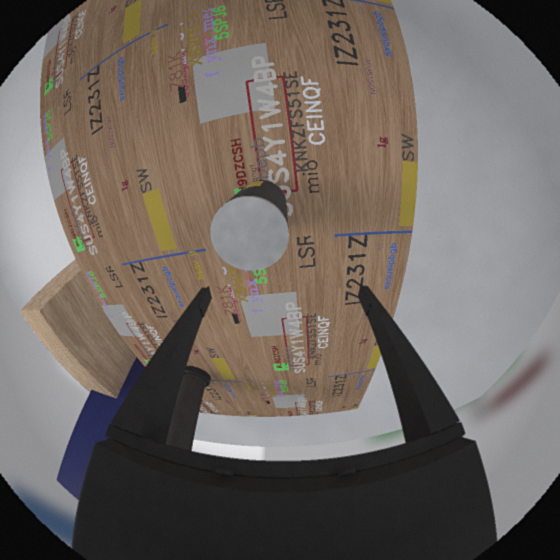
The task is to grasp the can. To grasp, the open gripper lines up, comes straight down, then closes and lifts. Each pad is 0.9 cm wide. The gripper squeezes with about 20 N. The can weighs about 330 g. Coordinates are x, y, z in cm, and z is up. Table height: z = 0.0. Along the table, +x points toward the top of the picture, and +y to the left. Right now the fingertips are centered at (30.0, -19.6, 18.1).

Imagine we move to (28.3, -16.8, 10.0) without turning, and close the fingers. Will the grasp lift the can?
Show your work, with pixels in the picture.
Open fingertips: (210, 257) and (302, 255)
Their height above the table: 10.0 cm
Way in: clear.
The fingers overlap it by 2.2 cm from their tips.
They meet a corner or a slope.
That's too steep for friction to hold.
Answer: No.

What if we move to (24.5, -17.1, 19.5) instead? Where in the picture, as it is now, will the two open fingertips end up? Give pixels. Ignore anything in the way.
(191, 358) and (312, 362)

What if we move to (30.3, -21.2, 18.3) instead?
(233, 290) and (383, 288)
